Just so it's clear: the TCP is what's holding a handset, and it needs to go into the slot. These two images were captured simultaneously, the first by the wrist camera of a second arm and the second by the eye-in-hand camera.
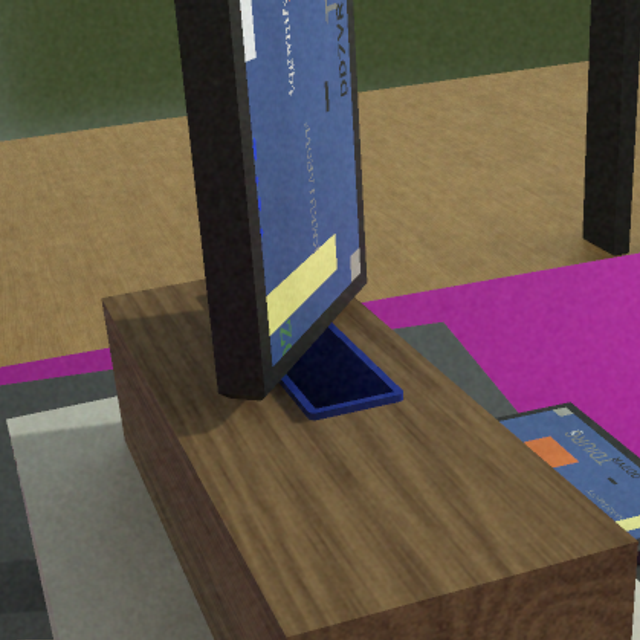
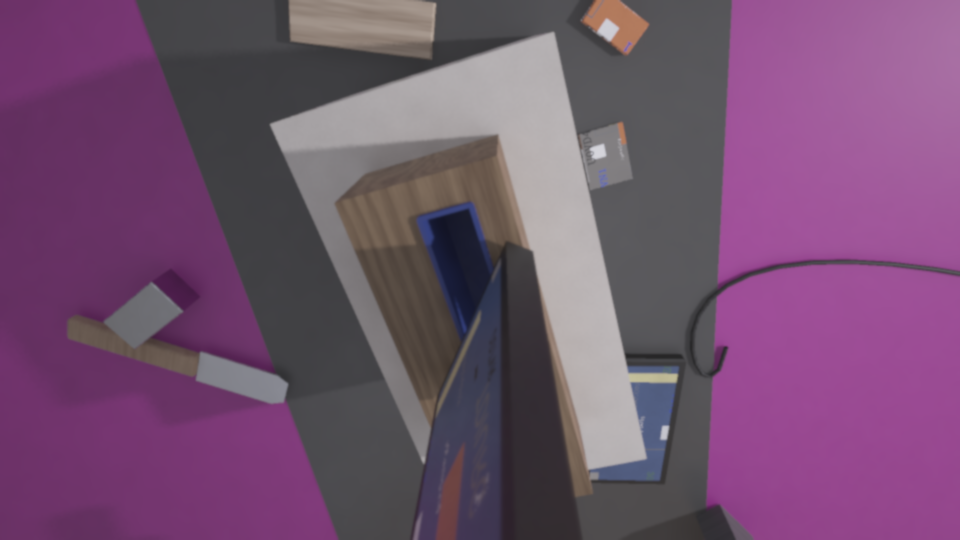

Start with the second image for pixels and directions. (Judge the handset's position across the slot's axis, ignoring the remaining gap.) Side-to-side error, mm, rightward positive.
1.6 mm

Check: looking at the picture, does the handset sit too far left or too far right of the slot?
Too far right

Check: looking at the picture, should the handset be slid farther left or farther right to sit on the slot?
Farther left

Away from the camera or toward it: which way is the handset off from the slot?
away

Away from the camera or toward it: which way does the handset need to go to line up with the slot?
toward

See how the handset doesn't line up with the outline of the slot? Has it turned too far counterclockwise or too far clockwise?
clockwise

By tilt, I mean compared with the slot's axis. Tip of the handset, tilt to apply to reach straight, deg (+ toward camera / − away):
2°
